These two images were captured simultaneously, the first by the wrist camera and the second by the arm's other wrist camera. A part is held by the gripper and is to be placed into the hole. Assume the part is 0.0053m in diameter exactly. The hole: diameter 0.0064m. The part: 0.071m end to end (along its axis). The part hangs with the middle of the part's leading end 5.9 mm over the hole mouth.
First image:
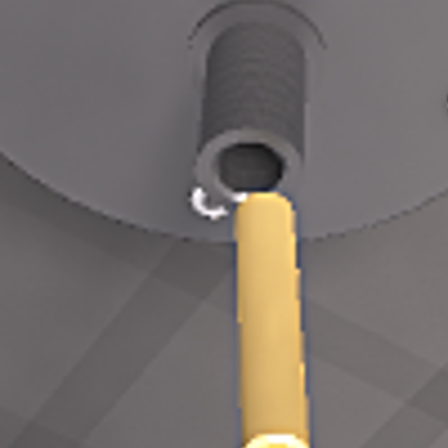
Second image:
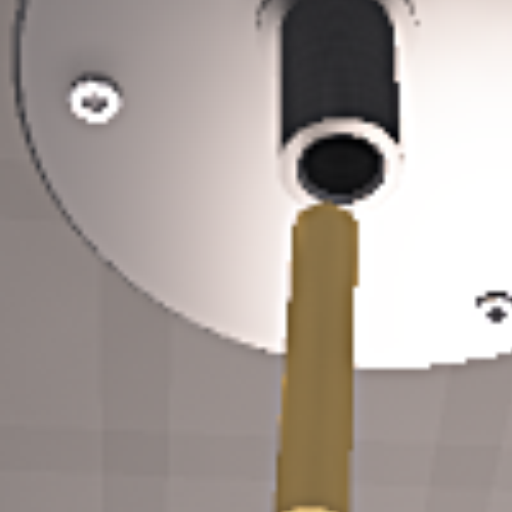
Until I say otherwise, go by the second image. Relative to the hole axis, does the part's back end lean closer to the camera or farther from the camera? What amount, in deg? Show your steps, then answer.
If it were straight, the part would be seen about 41° from end-on
It's seen about 43° from end-on
Its back end leans 43 - 41 = 2° farther from the camera, so its leading end points closer to the camera
Final answer: 2 degrees farther
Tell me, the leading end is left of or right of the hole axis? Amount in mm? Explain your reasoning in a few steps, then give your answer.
Leading end at (326, 223), hole at (341, 169)
Gap along the axis ≈ 5.9 mm
Pushed straight in, it lands at (325, 176)
Its miss has a component of 16.3 px left
Scale that way ≈ 12.07 px/mm
Offset = 16.3 / 12.07 = 1.4 mm
Final answer: 1.4 mm left
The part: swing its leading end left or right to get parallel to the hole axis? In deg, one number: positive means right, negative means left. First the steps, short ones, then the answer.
Leading end at (326, 223)
20 mm back along its center line: (317, 408)
If it were straight, that would be at (330, 401)
The difference has a component of 13.5 px left
At about 13.63 px/mm, that's 13.5 / 13.63 = 1.0 mm
Its back end leans asin(1.0 / 20) = 3° that way, so its leading end points right
Final answer: -3
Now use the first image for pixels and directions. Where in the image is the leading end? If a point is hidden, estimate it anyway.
(264, 211)
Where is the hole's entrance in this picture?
(250, 173)
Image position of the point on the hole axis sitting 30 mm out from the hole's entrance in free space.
(236, 394)
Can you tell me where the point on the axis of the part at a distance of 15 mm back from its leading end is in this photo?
(269, 318)
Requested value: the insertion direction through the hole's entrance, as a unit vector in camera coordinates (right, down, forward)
[-0.01, -0.69, 0.72]
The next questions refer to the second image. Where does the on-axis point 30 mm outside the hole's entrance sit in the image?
(350, 435)
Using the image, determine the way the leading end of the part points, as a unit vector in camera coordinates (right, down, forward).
[0.02, -0.75, 0.66]
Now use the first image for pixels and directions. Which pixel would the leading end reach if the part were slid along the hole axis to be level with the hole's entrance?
(266, 173)
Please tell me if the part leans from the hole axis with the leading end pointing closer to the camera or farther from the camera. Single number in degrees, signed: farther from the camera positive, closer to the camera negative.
1
